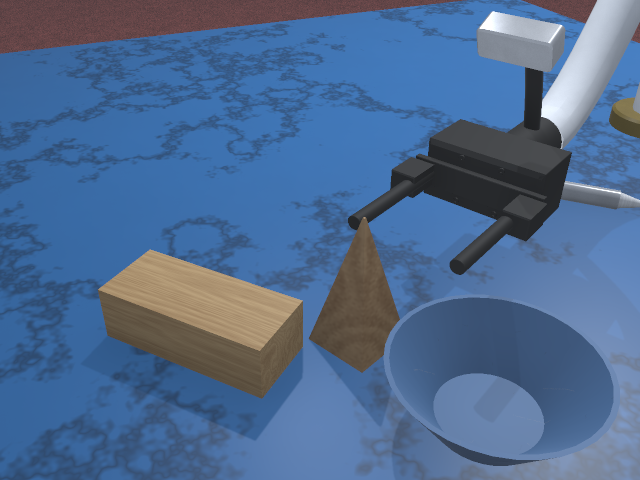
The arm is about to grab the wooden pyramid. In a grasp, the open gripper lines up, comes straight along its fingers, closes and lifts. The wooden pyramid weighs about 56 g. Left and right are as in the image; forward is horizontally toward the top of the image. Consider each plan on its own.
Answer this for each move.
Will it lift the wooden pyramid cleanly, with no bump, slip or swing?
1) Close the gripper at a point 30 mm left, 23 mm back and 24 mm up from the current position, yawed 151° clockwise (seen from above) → No.
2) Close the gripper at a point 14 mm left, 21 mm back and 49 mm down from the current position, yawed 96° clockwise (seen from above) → No.
